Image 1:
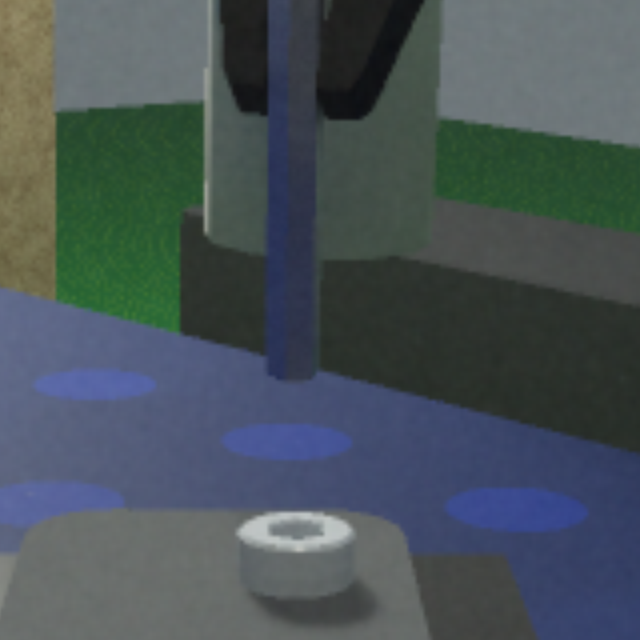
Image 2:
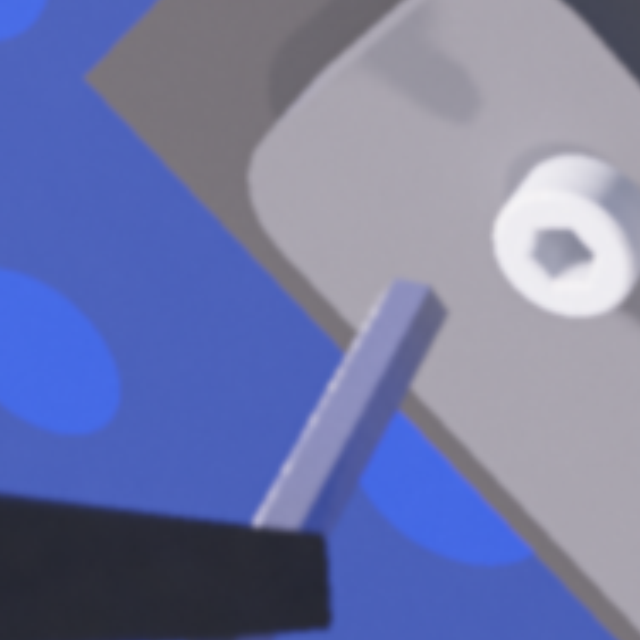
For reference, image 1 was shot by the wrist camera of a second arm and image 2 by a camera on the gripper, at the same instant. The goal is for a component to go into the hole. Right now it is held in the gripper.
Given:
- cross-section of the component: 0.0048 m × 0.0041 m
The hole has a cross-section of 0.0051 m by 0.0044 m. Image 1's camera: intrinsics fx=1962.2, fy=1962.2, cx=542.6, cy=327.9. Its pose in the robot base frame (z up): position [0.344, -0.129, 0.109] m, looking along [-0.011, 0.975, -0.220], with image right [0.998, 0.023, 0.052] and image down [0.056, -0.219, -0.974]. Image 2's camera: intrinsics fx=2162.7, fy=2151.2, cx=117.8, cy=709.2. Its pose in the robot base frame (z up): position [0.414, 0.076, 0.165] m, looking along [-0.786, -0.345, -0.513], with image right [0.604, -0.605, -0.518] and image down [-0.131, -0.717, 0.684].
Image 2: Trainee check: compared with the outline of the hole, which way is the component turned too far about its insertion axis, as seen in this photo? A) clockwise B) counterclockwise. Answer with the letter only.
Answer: A
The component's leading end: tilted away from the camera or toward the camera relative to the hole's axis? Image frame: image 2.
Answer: Toward
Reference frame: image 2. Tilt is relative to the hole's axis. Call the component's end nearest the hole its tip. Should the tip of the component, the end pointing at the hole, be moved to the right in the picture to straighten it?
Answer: Yes
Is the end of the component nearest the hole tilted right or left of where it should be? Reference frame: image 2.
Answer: left
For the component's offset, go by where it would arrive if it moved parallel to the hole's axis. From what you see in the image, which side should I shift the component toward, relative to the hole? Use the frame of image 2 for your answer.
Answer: The right
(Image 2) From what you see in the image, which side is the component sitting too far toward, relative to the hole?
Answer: The left
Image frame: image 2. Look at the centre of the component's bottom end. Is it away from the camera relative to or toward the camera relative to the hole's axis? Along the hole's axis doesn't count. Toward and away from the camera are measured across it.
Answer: Toward
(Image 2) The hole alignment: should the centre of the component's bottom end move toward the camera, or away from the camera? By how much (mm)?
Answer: Away, 1 mm
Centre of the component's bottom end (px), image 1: (292, 374)
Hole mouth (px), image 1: (297, 528)
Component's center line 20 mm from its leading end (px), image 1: (295, 151)
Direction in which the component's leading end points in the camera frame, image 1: [-0.05, 0.94, 0.34]
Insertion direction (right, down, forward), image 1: [-0.05, 0.97, 0.22]
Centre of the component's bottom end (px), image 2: (416, 302)
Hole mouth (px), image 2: (561, 257)
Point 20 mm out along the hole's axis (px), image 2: (428, 442)
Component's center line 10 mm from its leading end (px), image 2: (356, 412)
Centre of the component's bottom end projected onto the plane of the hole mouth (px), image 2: (497, 196)
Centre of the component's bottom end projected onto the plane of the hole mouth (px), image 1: (289, 507)
